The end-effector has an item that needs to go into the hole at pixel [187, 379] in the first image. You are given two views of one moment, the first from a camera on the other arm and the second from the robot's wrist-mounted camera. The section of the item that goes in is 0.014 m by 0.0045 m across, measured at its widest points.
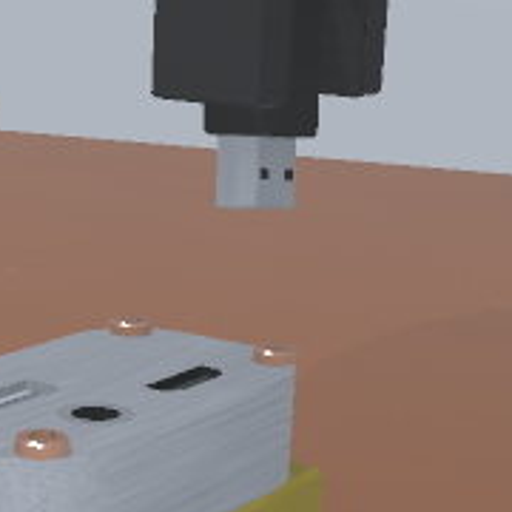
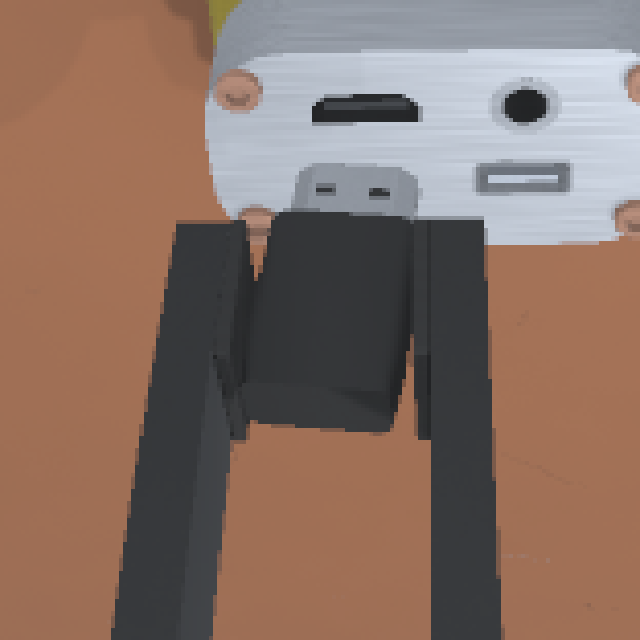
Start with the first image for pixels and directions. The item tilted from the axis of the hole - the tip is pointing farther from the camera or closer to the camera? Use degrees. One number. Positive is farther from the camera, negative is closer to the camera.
-8
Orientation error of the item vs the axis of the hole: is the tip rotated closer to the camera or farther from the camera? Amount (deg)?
8° closer
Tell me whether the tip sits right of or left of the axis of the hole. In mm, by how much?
8.3 mm right
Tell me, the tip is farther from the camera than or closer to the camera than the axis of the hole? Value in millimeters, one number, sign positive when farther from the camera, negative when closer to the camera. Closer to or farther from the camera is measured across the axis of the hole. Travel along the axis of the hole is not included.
-5.7
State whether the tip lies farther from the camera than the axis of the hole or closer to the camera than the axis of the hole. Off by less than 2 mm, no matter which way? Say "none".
closer
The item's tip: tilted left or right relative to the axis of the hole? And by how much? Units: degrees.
2° right
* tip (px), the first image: (260, 208)
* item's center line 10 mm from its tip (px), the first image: (261, 128)
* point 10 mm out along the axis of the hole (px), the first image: (191, 306)
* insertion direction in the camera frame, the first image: [-0.05, 0.96, 0.29]
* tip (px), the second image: (359, 176)
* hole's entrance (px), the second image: (365, 108)
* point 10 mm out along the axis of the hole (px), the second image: (362, 158)
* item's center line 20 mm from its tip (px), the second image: (333, 314)
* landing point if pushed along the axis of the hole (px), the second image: (366, 49)
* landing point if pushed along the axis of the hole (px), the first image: (249, 393)
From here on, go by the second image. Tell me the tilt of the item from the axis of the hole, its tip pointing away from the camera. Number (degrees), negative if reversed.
-7
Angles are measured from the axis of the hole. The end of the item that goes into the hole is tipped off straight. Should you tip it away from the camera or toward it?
away
